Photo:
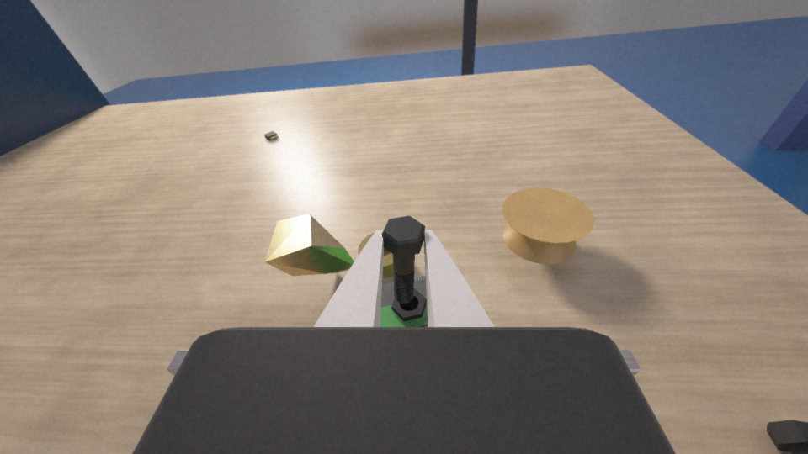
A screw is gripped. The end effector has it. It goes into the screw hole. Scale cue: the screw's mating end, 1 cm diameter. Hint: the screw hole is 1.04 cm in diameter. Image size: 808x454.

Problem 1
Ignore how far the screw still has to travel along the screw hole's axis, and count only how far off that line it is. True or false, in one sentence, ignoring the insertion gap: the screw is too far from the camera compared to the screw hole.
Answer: False, it is not too far from the camera.
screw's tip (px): (403, 295)
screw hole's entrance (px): (409, 302)
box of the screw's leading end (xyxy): [394, 287, 413, 303]
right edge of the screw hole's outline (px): (418, 301)
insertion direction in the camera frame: [0.10, 0.73, 0.68]
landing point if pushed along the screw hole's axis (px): (405, 306)
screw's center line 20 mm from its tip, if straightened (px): (399, 270)
